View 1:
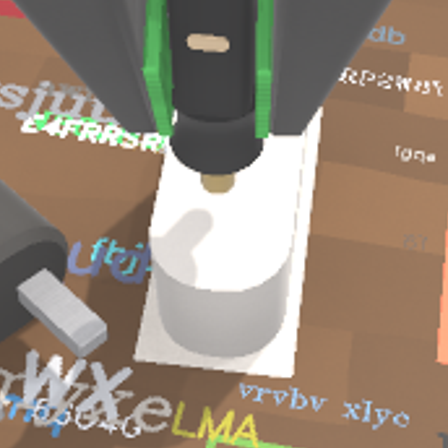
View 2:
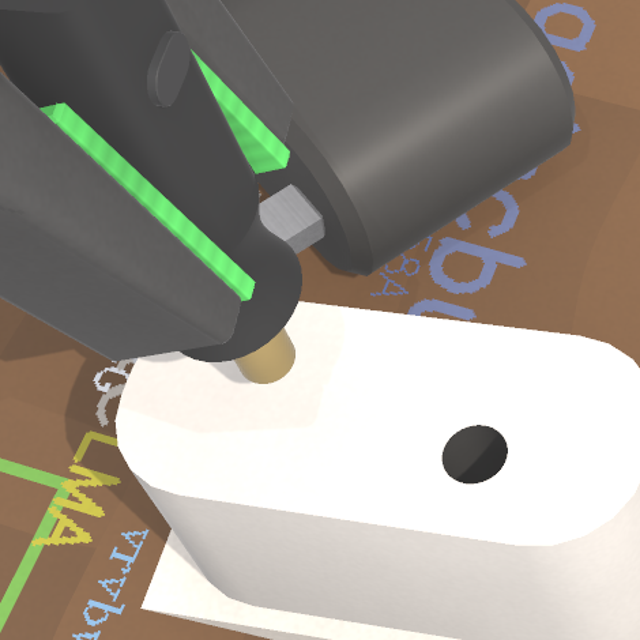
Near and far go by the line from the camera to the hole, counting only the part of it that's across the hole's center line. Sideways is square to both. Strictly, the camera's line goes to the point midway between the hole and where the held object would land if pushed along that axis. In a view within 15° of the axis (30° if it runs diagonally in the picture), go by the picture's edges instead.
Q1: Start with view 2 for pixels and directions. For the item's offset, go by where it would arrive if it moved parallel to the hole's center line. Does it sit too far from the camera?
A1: Yes.
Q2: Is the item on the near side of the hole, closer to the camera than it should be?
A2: No
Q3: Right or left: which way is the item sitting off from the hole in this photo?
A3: left
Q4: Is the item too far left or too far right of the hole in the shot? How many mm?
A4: Left, 14.6 mm
